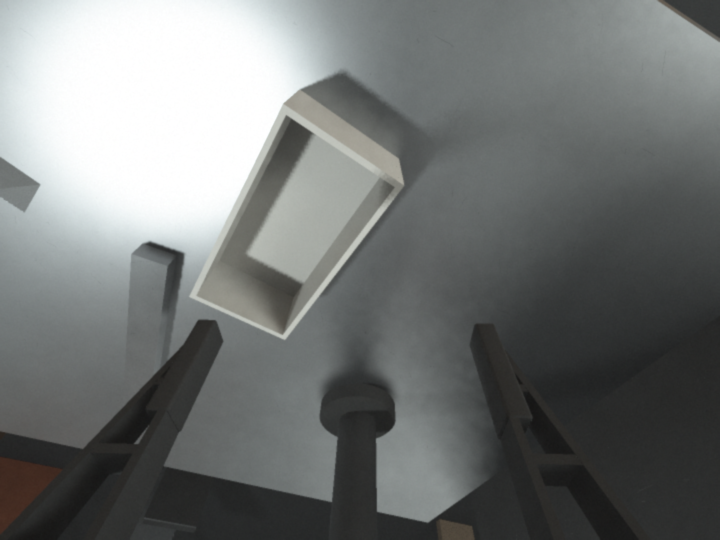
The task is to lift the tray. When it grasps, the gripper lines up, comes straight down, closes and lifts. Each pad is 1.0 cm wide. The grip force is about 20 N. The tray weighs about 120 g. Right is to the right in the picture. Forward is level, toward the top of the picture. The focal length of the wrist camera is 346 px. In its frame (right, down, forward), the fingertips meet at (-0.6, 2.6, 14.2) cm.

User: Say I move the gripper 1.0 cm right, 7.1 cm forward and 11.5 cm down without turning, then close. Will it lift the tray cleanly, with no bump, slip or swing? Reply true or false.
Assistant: false
